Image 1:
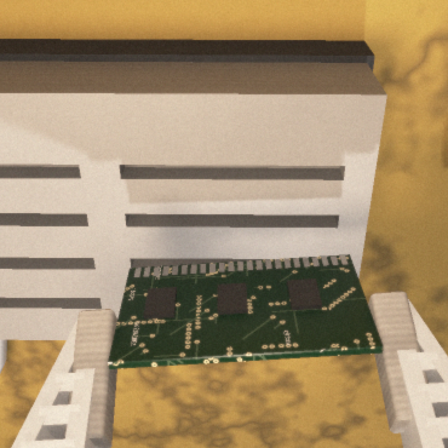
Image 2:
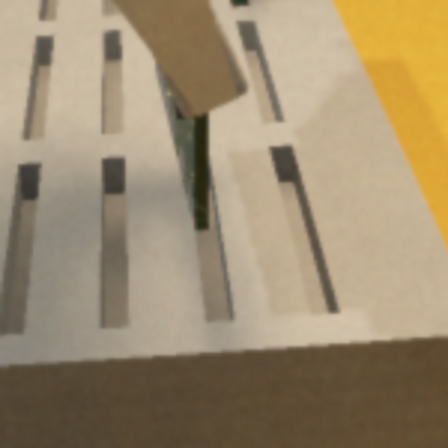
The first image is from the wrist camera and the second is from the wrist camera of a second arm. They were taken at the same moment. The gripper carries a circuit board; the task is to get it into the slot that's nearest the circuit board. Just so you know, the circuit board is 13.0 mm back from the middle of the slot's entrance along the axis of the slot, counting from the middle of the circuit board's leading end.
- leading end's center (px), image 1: x=239, y=263
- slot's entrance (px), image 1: x=232, y=220
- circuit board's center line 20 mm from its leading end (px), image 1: x=243, y=321
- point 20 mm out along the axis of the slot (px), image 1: x=231, y=271
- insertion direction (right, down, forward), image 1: [0.01, -0.57, 0.82]
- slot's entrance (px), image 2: x=207, y=226
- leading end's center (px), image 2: x=179, y=142
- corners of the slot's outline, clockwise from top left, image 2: x=185, y=152, x=208, y=150, x=235, y=320, x=205, y=322
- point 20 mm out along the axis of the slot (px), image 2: x=199, y=84
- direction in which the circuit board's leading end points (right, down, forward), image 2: [0.07, 0.87, 0.49]
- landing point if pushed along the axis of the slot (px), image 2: x=184, y=233
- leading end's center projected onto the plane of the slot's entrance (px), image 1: x=239, y=232

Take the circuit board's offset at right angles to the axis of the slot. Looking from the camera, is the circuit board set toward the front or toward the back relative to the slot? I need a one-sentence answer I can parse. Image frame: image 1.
It is set toward the back.

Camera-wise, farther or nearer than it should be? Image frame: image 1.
Farther

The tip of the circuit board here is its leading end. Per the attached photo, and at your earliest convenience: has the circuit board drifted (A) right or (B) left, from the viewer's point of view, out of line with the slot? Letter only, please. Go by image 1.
A

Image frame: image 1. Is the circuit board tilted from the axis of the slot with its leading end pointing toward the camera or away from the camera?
away

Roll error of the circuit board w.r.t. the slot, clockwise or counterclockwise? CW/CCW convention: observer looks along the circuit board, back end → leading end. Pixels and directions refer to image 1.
counterclockwise

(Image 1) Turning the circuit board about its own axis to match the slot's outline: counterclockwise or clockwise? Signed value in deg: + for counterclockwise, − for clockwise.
-3

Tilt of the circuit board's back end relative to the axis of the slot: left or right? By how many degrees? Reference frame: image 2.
2° right
